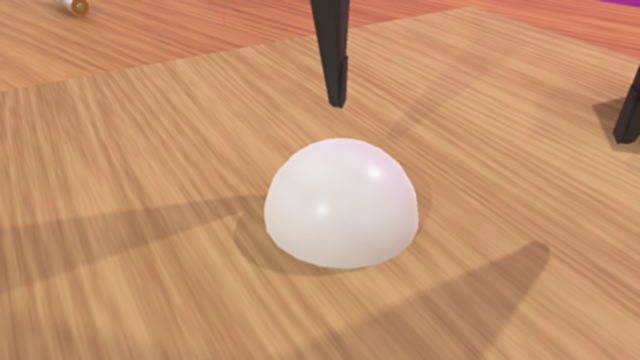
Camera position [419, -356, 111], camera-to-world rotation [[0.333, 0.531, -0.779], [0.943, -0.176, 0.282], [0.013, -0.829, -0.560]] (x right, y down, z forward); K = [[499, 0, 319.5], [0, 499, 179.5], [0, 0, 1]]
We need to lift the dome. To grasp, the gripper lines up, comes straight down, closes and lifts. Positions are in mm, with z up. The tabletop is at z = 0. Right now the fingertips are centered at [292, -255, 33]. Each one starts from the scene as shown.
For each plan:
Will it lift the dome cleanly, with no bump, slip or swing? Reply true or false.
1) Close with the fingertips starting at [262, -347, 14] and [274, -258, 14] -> false
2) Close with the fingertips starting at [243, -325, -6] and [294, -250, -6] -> false
